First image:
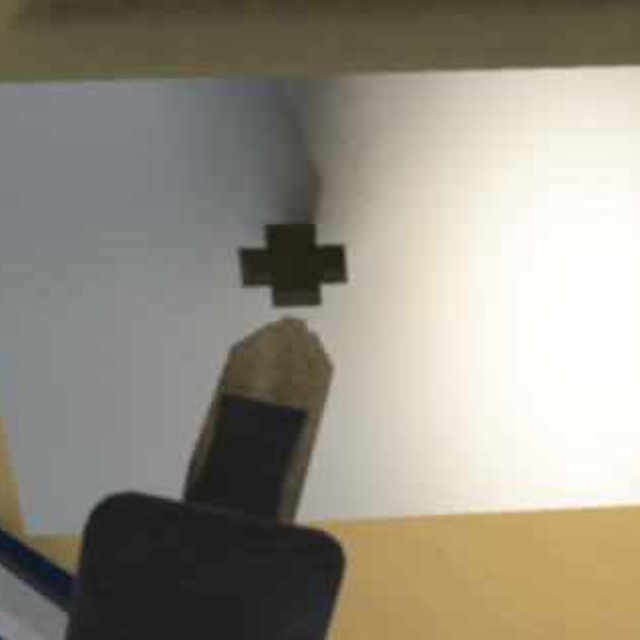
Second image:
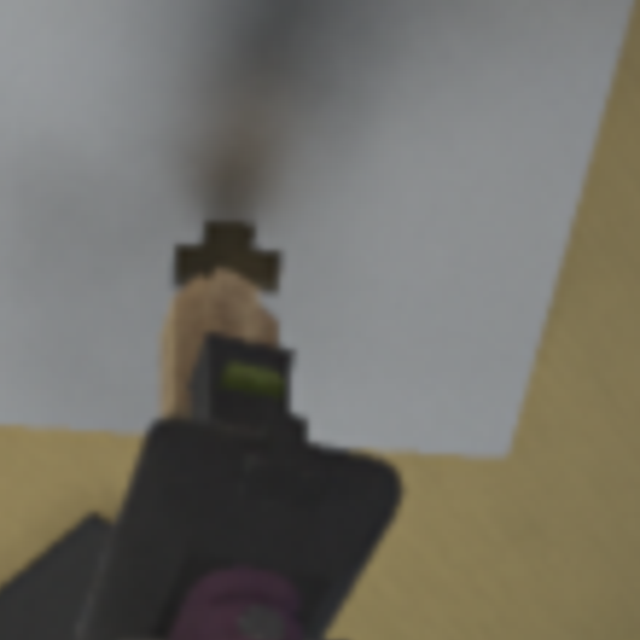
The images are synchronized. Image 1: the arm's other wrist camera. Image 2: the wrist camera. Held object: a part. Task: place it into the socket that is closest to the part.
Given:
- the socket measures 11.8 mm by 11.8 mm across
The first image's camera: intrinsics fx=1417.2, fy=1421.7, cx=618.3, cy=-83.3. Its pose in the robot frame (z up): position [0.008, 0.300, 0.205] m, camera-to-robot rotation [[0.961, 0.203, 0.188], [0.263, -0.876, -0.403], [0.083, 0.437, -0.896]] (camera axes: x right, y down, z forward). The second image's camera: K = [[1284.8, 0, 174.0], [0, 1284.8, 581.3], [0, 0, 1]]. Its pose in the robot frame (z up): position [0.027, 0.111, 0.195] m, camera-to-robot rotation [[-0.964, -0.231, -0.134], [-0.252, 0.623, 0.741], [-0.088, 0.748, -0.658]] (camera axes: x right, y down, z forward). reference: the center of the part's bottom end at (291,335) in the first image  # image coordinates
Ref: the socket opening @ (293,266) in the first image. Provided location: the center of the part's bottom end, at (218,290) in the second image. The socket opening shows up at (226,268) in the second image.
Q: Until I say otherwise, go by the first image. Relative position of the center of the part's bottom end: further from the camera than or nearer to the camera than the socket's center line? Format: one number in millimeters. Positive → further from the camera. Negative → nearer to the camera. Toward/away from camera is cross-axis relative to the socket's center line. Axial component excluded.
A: 3
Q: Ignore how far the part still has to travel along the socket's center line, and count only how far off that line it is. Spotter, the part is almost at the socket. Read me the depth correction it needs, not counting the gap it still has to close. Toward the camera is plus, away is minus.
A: +3 mm
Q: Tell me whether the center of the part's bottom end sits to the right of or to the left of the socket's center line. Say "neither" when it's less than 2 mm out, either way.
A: neither
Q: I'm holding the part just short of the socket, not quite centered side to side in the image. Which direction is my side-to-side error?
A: Rightward.
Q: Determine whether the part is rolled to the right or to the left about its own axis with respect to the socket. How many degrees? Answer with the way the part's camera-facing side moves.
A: Right, 15°
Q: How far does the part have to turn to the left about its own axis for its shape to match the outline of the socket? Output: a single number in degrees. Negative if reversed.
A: 15
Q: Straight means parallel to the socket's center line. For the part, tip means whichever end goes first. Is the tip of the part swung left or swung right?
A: It's swung right.
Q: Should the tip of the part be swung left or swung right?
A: It should be swung left.
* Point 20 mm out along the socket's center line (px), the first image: (268,398)
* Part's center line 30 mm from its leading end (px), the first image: (218,568)
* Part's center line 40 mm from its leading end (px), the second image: (228,586)
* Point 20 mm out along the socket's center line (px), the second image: (214,387)
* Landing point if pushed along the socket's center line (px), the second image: (223,246)
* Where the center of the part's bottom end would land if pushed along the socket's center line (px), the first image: (300,285)
